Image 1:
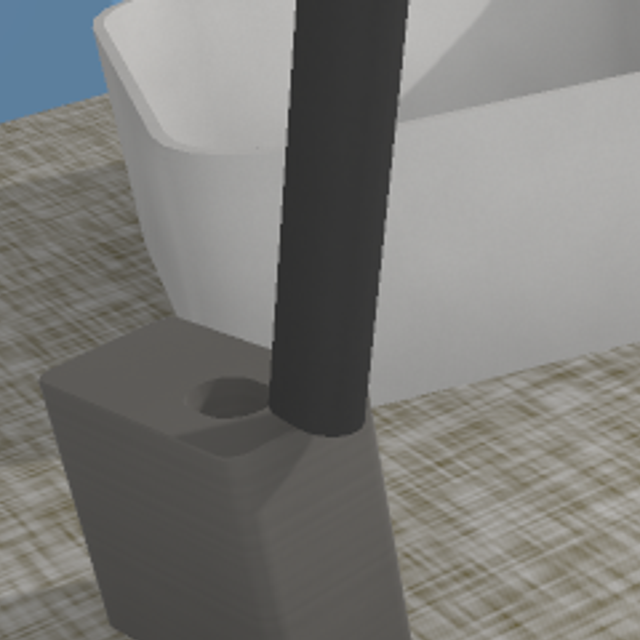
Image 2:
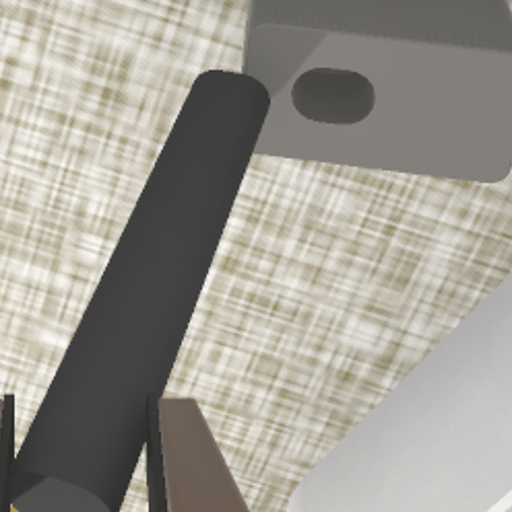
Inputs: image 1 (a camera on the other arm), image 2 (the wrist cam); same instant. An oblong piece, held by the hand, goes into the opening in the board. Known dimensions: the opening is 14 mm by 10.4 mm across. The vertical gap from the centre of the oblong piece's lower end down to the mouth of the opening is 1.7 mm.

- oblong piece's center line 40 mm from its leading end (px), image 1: [343, 104]
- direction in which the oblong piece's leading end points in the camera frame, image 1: [-0.14, 0.81, 0.57]

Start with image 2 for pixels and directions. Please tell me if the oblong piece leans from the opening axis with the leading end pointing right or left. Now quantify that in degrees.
right, 12°

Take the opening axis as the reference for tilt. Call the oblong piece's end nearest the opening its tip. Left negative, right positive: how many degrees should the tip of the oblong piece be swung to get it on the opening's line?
-12°

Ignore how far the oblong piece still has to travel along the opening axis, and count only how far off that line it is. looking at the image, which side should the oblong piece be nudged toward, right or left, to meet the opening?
right

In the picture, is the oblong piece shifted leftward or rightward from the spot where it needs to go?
It's shifted leftward.
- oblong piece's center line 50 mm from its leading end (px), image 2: [137, 316]

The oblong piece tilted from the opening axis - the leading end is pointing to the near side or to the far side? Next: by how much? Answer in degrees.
near side, 8°
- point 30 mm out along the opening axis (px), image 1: [181, 181]
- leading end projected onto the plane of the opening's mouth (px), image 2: [231, 90]
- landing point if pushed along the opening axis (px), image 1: [318, 424]
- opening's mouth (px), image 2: [333, 96]

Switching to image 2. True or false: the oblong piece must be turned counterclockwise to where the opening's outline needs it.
False
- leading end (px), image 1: [316, 412]
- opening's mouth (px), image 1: [229, 397]
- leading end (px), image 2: [231, 95]
